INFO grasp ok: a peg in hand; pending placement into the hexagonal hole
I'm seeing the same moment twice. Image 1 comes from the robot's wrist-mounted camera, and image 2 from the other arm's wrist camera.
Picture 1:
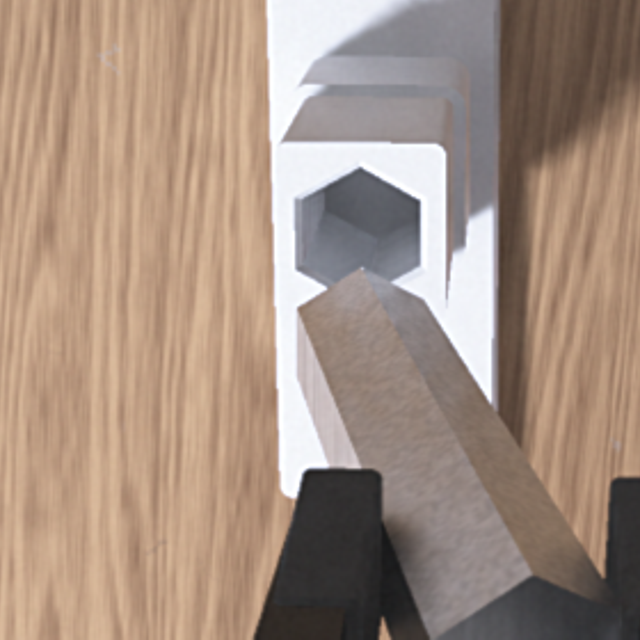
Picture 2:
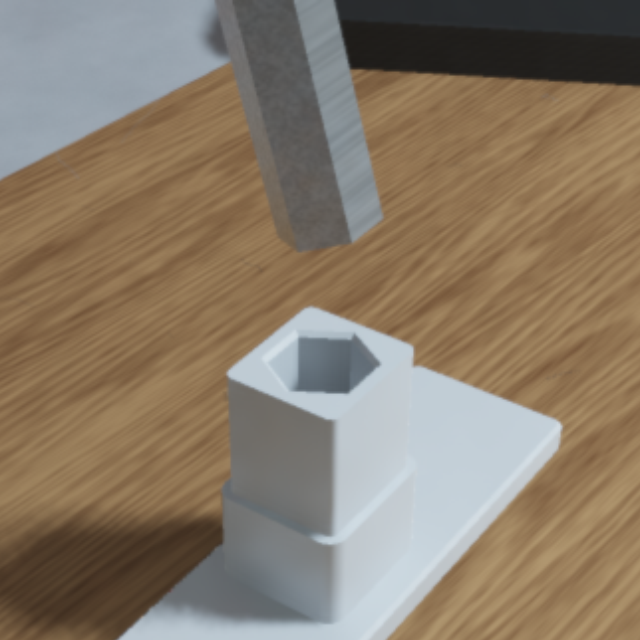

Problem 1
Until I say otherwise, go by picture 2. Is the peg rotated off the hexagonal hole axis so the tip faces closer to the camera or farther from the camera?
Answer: closer
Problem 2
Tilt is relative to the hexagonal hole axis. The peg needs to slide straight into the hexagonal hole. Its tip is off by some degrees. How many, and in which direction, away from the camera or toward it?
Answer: 8 degrees, toward the camera.
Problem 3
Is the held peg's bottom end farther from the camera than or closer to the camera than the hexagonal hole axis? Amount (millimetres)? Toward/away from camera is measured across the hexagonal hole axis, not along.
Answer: farther, 6 mm
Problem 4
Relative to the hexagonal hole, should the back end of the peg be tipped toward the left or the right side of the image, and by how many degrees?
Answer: Toward the right side, 14 degrees
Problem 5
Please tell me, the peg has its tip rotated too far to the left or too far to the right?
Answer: Too far to the right.
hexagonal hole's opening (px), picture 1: [361, 234]
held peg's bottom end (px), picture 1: [360, 338]
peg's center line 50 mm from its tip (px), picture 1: [446, 512]
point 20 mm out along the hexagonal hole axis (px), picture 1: [346, 282]
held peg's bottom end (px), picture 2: [330, 227]
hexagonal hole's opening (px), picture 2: [321, 361]
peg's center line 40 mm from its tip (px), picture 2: [276, 11]
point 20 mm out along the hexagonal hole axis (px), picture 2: [322, 270]
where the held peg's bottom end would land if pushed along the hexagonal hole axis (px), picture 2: [328, 342]
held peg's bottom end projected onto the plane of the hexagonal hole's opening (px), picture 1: [377, 272]
